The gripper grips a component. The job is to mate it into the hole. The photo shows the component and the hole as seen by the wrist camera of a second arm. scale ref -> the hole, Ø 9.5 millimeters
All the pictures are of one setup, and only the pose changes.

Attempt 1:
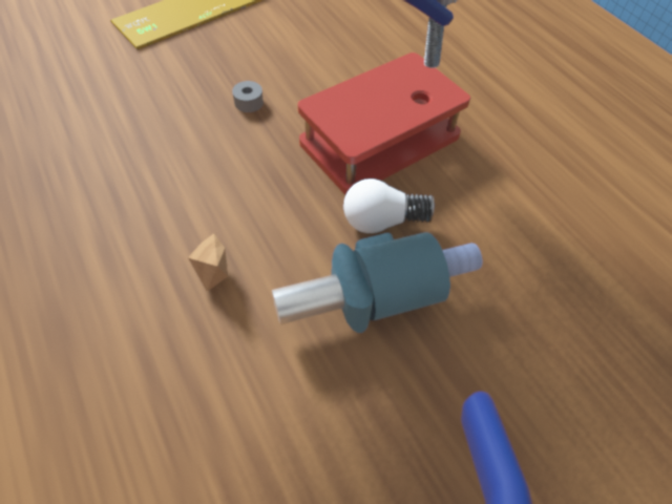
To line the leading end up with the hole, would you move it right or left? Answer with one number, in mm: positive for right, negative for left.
-1.9
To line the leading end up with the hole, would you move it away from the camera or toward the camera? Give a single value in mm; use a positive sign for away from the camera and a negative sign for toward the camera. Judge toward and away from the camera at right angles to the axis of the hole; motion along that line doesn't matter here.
0.5
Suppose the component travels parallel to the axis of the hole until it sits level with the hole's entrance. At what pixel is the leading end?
(424, 98)

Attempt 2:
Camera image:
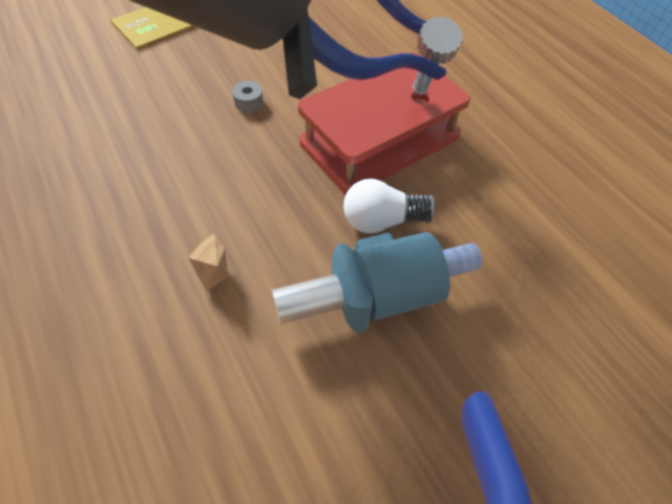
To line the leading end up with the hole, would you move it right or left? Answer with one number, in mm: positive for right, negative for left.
1.6
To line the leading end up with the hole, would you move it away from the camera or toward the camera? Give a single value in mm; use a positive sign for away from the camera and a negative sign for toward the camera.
0.6
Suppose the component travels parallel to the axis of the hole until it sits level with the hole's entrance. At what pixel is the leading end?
(418, 97)

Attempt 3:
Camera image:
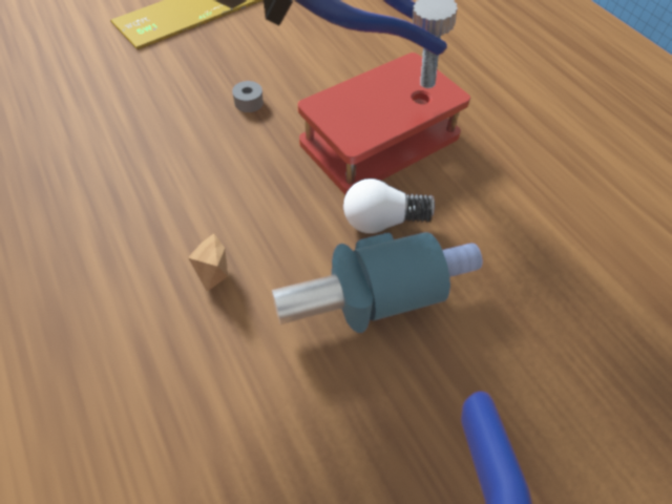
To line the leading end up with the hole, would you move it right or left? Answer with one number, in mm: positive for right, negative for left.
-1.9
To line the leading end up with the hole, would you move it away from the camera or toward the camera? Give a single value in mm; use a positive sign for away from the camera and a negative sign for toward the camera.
3.6
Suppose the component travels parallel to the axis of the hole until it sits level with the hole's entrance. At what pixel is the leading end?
(424, 102)

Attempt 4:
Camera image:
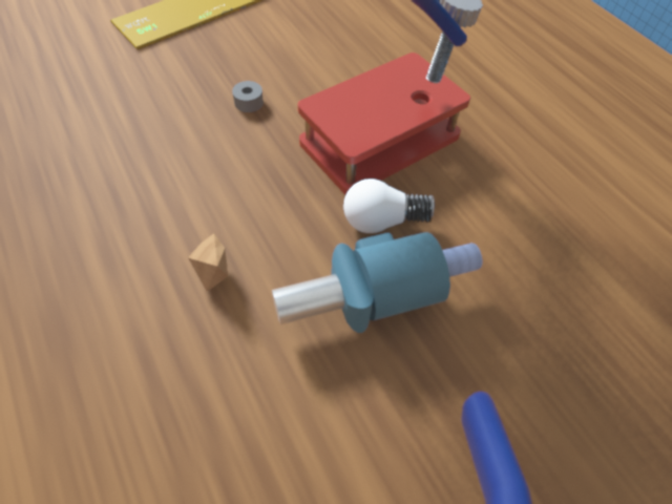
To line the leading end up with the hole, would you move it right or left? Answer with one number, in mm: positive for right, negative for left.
-4.2
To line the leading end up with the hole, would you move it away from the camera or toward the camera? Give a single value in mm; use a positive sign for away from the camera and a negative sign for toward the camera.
-2.2
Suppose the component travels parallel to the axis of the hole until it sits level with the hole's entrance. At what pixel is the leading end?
(429, 95)
